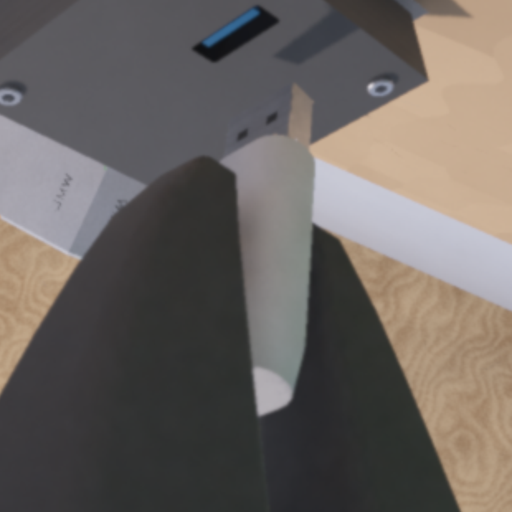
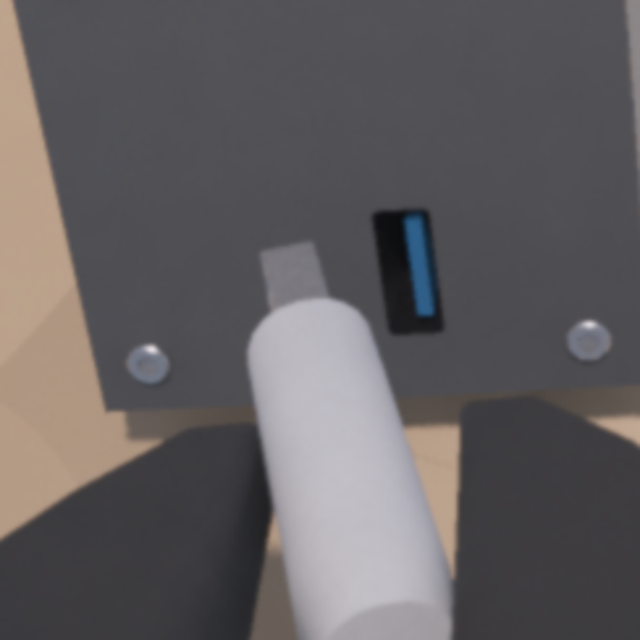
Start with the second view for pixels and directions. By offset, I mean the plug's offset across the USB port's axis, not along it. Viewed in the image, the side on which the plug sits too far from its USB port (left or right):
Left
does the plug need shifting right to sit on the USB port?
yes
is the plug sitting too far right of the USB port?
no
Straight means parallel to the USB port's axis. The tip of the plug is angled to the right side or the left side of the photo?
It is angled to the left side.
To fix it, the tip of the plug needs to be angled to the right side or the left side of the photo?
It needs to be angled to the right side.
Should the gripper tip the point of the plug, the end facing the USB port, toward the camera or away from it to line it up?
Toward the camera
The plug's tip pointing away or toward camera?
away
